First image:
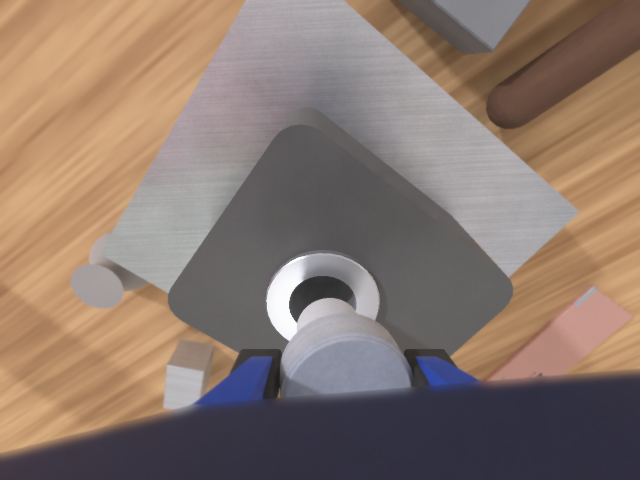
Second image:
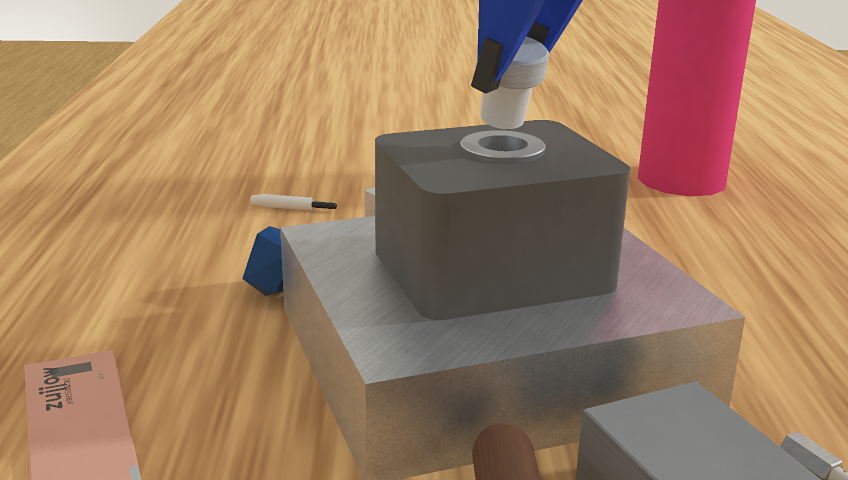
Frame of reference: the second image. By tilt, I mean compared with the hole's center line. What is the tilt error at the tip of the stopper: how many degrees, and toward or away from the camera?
10.8° away from the camera
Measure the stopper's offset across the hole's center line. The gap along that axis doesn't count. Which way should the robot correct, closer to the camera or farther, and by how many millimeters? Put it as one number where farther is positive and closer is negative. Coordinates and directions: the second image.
+1.2 mm
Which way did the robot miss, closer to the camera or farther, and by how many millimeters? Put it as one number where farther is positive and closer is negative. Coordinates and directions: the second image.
-1.2 mm
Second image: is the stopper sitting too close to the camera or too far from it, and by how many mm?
too close to the camera, 1.2 mm
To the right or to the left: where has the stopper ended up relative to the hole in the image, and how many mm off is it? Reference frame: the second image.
To the left, 0.8 mm
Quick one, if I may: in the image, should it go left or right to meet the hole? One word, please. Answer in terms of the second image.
right
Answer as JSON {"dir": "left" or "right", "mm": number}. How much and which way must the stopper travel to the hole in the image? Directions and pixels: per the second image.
{"dir": "right", "mm": 0.8}
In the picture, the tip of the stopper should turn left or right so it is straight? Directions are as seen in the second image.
right
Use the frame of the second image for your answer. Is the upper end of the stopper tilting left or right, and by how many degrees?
Right, 6.1 degrees
